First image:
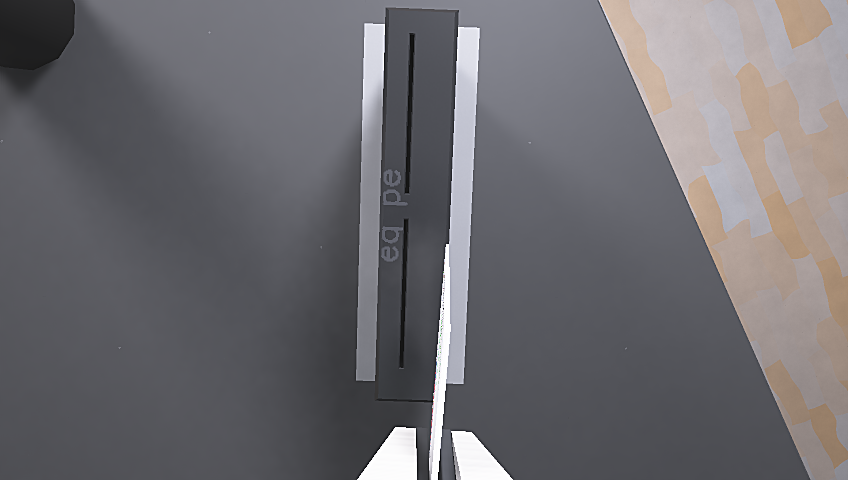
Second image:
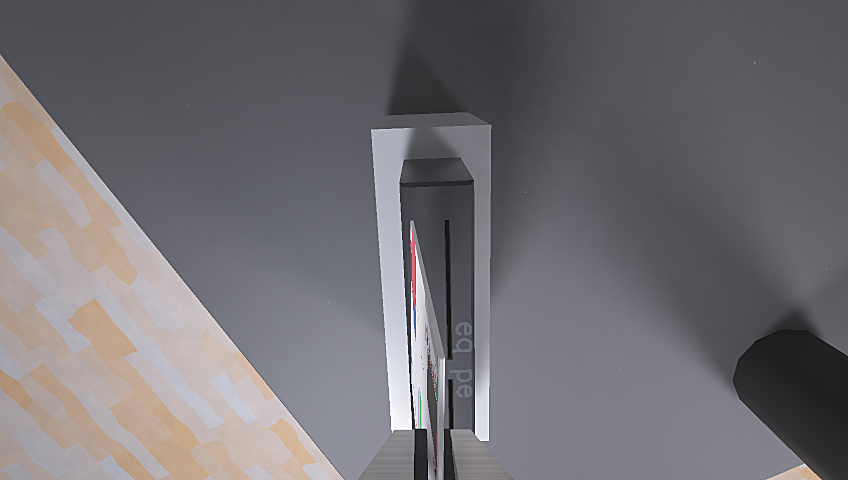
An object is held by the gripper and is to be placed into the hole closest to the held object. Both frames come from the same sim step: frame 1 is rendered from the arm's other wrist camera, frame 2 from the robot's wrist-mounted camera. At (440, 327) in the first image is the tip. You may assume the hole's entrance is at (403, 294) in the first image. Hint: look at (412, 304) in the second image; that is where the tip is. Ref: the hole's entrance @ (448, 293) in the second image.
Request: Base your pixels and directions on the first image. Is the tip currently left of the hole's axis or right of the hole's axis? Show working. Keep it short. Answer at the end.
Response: Tip at (440, 327), hole at (403, 294)
Gap along the axis ≈ 21.2 mm
Pushed straight in, it lands at (437, 312)
Its miss has a component of 34.1 px right
Scale that way ≈ 2.76 px/mm
Offset = 34.1 / 2.76 = 12.4 mm
=> Right
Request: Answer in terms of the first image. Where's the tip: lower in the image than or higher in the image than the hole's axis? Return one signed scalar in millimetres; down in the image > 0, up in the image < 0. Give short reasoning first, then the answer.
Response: Tip at (440, 327), hole at (403, 294)
Gap along the axis ≈ 21.2 mm
Pushed straight in, it lands at (437, 312)
Its miss has a component of 17.6 px down in the image
Scale that way ≈ 2.72 px/mm
Offset = 17.6 / 2.72 = 6.5 mm
=> +6.5
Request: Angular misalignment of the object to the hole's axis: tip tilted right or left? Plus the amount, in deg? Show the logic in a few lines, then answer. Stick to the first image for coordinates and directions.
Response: Tip at (440, 327)
50 mm back along its center line: (437, 398)
If it were straight, that would be at (451, 387)
The difference has a component of 14.0 px left
At about 4.6 px/mm, that's 14.0 / 4.6 = 3.0 mm
Its rear end leans asin(3.0 / 50) = 3° that way, so its tip points right
=> Right, 3°
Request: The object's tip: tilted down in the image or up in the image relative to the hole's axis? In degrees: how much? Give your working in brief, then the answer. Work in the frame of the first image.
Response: Tip at (440, 327)
50 mm back along its center line: (437, 398)
If it were straight, that would be at (451, 387)
The difference has a component of 11.3 px down in the image
At about 4.45 px/mm, that's 11.3 / 4.45 = 2.5 mm
Its rear end leans asin(2.5 / 50) = 3° that way, so its tip points up in the image
=> Up, 3°
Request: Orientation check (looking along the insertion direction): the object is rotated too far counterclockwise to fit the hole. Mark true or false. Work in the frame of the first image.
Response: False
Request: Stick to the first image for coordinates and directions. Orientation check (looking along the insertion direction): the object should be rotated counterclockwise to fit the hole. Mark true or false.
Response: True
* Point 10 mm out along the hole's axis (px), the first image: (402, 300)
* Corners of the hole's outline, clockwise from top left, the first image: (404, 222), (408, 222), (403, 365), (399, 365)
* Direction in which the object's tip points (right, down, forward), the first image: [0.06, -0.14, 0.99]
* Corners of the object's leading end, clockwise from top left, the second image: (410, 225), (413, 224), (414, 376), (411, 376)
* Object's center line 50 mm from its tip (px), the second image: (423, 390)
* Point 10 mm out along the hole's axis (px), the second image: (450, 304)
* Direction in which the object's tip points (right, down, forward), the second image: [-0.06, -0.26, 0.96]
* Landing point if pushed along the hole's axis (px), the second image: (412, 278)
